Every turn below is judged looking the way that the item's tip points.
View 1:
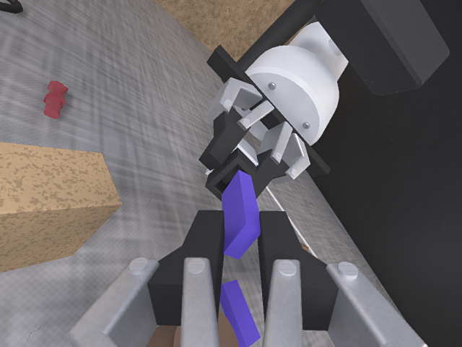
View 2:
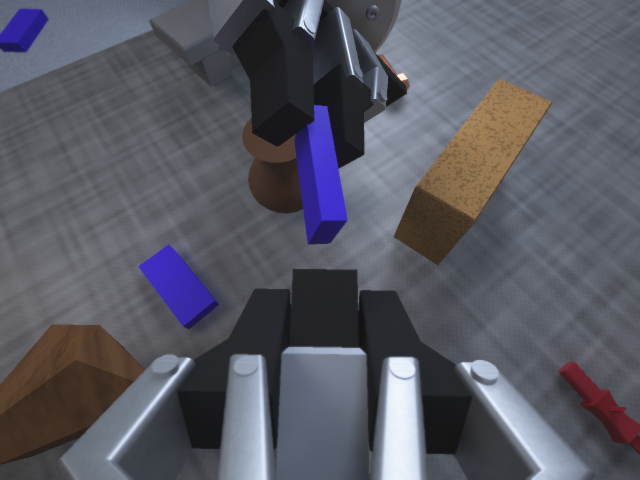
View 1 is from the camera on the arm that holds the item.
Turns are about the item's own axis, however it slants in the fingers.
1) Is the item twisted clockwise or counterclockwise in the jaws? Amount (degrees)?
31.4 deg clockwise

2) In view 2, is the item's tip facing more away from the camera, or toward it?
Toward
